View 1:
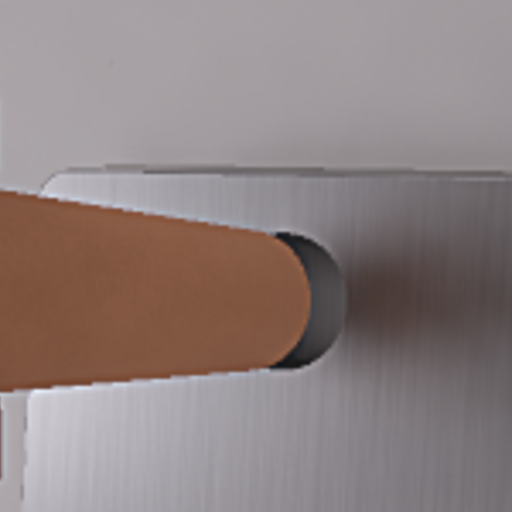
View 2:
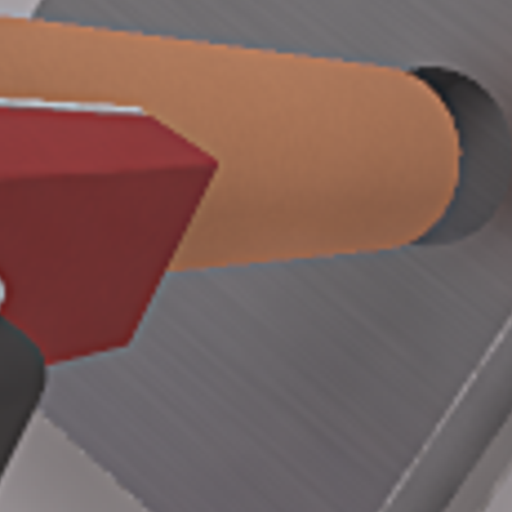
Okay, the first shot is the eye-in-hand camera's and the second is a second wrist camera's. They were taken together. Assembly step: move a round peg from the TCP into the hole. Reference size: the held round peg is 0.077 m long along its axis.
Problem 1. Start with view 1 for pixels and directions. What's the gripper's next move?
It's lined up and straight, so slide it straight in.
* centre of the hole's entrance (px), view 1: [281, 301]
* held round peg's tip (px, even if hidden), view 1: [250, 300]
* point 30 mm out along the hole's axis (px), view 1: [181, 298]
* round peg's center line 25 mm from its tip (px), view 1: [158, 297]
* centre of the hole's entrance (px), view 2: [429, 156]
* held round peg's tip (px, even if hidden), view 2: [383, 158]
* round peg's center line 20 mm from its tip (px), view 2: [288, 157]
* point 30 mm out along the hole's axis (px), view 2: [294, 153]
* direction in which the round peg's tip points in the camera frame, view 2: [0.38, -0.01, 0.92]
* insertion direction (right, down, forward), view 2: [0.38, -0.01, 0.92]
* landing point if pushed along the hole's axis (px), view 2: [427, 159]
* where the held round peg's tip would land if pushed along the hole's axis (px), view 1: [283, 301]
